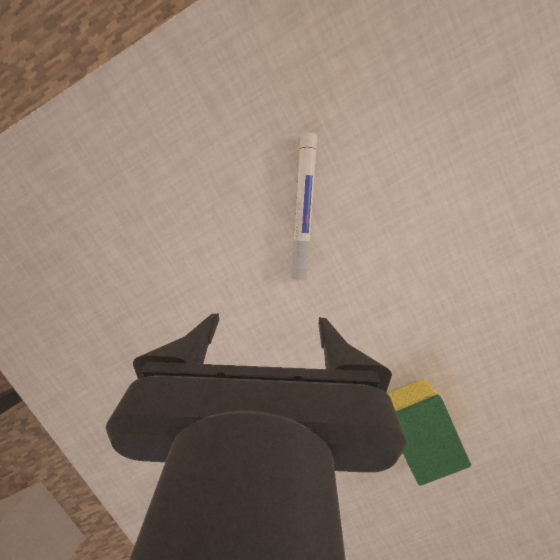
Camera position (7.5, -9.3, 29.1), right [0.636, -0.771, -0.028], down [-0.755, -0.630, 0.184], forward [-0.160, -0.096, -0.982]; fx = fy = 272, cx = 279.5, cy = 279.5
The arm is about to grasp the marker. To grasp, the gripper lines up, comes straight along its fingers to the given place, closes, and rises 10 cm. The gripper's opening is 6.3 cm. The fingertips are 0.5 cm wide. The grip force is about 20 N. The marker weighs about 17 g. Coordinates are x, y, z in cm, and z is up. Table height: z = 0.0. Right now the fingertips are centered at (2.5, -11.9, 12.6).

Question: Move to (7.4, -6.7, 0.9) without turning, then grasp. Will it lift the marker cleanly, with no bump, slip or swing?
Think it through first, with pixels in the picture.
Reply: Open fingertips: (236, 212) and (298, 214)
Their height above the table: 0.9 cm
Way in: a finger hits the marker at (302, 218).
Answer: No.
